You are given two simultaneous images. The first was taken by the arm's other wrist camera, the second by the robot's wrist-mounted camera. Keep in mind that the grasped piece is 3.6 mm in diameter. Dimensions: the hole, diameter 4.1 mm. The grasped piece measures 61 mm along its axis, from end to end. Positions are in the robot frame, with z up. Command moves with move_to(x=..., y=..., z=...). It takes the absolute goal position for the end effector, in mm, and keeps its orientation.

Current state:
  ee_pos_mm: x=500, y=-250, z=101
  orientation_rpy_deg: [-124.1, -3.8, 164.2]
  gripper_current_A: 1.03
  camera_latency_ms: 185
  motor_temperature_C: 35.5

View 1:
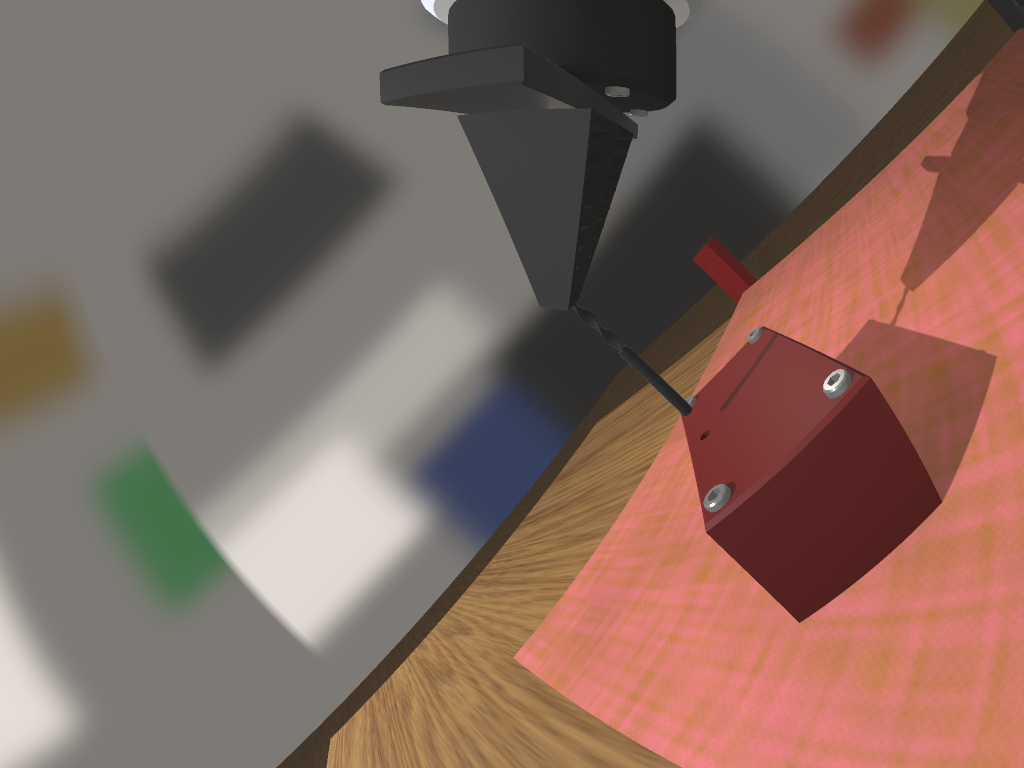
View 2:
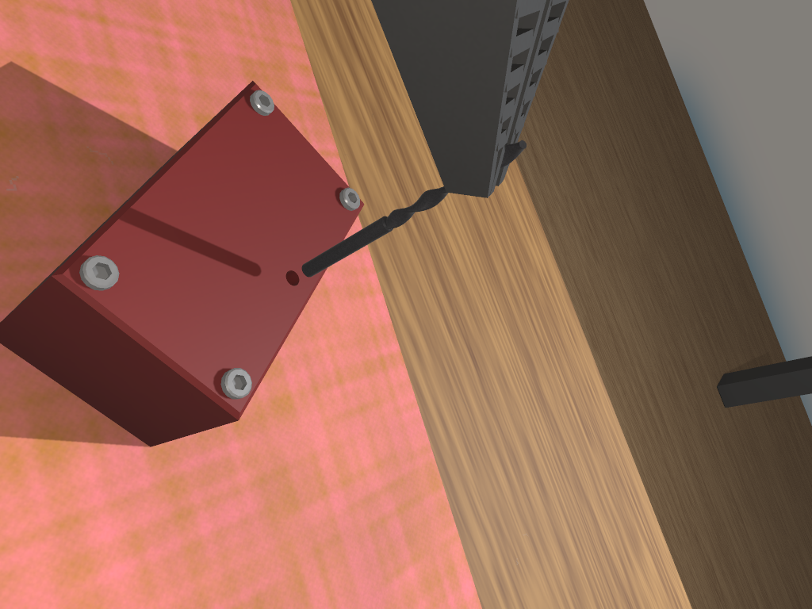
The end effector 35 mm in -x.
move_to(x=465, y=-250, z=101)
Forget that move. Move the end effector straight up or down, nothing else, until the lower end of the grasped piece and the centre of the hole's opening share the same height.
move_to(x=500, y=-250, z=93)
